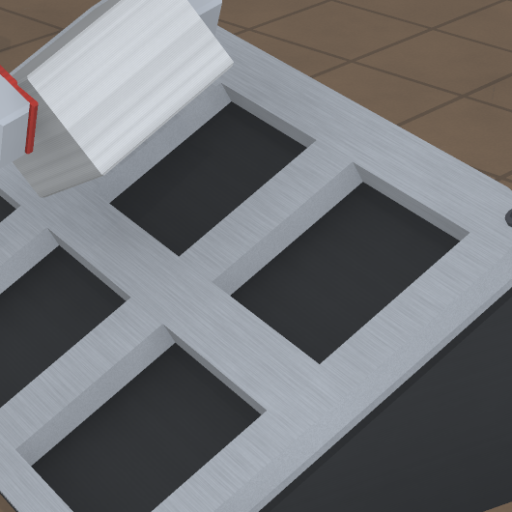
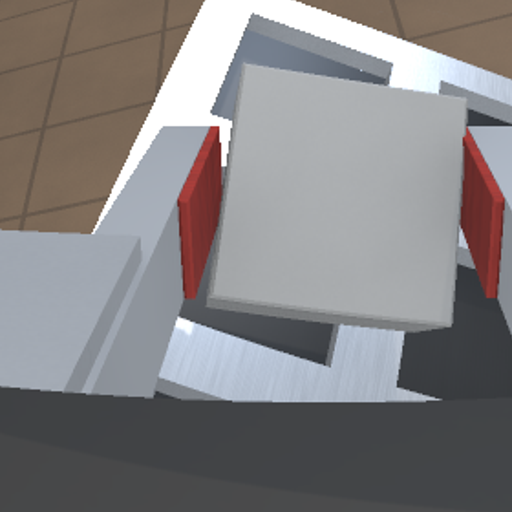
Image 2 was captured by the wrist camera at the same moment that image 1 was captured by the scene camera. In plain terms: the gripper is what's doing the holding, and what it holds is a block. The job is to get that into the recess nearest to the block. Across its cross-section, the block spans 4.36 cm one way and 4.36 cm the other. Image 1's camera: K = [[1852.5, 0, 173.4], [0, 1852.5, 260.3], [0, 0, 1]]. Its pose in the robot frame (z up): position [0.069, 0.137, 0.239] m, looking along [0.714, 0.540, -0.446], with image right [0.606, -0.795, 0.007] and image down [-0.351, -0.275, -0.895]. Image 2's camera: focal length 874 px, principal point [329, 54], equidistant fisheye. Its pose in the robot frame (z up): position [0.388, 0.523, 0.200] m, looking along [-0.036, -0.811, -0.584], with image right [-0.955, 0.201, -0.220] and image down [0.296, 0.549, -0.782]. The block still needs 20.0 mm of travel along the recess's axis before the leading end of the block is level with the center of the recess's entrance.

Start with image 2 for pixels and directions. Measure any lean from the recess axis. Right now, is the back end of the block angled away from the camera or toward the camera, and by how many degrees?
Toward the camera, 27.7 degrees

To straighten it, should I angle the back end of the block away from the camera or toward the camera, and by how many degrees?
Away from the camera, 27.7 degrees

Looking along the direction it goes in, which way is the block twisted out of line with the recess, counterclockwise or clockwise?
It's twisted 10.9° counterclockwise out of line.
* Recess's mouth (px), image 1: [200, 165]
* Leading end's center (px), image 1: [135, 133]
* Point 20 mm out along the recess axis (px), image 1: [166, 108]
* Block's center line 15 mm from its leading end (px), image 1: [97, 84]
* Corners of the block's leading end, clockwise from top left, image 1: [44, 197], [163, 96], [232, 66], [104, 175]
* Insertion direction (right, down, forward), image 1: [0.43, 0.67, 0.61]
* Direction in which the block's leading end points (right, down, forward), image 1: [0.60, 0.78, 0.18]
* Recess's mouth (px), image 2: [256, 255]
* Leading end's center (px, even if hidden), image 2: [322, 219]
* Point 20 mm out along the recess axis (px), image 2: [277, 204]
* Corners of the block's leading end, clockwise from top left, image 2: [236, 108], [426, 137], [410, 329], [208, 304]
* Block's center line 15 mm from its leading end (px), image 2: [334, 206]
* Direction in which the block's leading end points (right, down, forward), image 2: [-0.16, 0.34, 0.93]
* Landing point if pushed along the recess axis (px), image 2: [297, 269]
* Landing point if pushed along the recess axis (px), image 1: [171, 190]
